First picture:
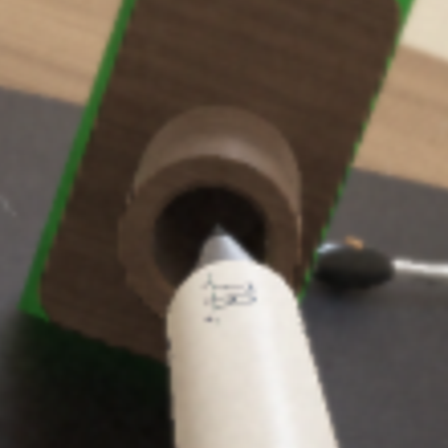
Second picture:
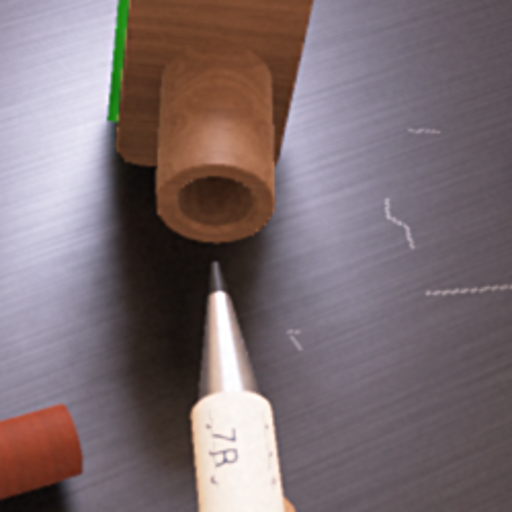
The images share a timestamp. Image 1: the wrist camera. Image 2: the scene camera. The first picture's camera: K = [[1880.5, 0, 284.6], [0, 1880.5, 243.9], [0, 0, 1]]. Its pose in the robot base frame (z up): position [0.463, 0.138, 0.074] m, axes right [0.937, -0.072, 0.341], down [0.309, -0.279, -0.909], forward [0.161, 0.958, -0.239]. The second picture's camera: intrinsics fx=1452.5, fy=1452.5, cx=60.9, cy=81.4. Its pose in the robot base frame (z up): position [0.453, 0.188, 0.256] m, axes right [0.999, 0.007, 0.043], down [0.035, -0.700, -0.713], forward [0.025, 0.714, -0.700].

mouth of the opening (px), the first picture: (209, 245)
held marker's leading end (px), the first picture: (217, 232)
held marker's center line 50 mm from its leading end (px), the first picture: (240, 363)
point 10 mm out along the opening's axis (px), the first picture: (206, 263)
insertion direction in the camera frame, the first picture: [0.00, -0.25, 0.97]
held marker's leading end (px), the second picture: (215, 264)
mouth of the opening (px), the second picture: (215, 205)
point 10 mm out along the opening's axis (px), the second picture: (214, 238)
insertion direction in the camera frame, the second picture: [0.08, -0.70, 0.71]
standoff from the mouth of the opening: 24.2 mm
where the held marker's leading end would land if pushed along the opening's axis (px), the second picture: (215, 180)
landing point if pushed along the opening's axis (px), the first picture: (223, 191)

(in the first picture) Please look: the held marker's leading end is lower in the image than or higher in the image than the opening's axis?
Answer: higher

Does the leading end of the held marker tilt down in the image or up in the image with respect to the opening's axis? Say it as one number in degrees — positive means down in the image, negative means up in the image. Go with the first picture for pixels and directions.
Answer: -2.6

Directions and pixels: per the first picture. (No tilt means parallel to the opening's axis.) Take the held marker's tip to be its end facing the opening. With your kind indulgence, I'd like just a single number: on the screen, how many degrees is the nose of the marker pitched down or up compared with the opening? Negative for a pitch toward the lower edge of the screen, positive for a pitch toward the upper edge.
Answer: +2.6°

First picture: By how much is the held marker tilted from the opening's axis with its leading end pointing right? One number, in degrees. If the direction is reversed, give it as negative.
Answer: -4.9

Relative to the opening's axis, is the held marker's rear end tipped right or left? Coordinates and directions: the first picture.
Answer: right

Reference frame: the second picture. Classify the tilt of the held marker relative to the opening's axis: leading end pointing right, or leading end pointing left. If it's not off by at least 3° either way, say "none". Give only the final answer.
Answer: left
